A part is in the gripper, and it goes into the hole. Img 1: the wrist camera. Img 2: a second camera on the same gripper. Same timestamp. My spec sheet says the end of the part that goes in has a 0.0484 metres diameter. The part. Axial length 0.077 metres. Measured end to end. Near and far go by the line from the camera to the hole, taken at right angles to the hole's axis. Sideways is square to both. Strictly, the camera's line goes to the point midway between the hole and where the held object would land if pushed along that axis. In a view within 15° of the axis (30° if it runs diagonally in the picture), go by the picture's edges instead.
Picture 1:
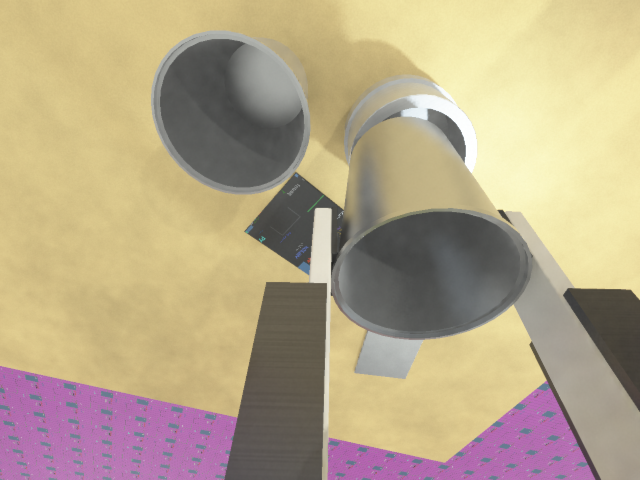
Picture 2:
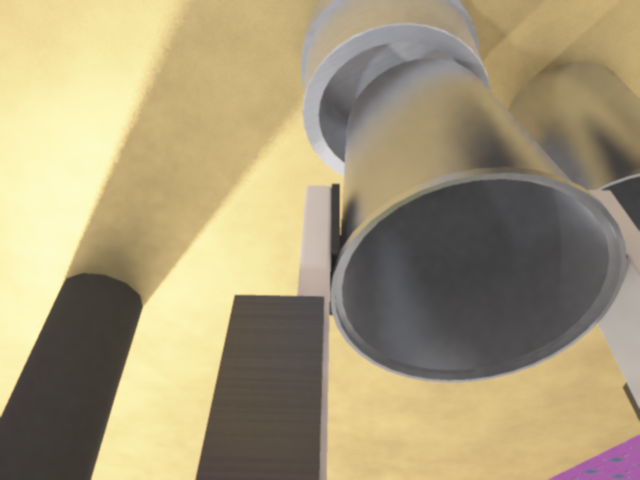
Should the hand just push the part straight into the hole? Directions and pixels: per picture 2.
No. Swing the part's back end 3° left and 7° farther from the camera, pivoting on its tip. Shift the part 7.1 mm left and 2.7 mm closer to the camera. Then push it straight in.
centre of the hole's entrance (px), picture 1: (412, 162)
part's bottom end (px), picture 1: (399, 166)
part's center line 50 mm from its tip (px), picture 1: (414, 232)
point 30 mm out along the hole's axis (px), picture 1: (424, 187)
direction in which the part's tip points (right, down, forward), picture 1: [0.05, -0.67, 0.74]
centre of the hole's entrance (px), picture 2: (395, 116)
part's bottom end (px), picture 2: (419, 131)
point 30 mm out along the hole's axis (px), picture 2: (403, 172)
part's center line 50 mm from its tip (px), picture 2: (449, 221)
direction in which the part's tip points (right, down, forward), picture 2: [0.00, -0.63, 0.78]
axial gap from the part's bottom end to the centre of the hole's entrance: 7.5 mm
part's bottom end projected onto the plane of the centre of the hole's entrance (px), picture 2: (417, 118)
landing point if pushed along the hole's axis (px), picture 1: (397, 160)
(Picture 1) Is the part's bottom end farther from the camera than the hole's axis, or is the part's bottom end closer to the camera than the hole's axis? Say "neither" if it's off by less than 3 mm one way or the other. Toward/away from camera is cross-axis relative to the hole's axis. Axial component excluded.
closer
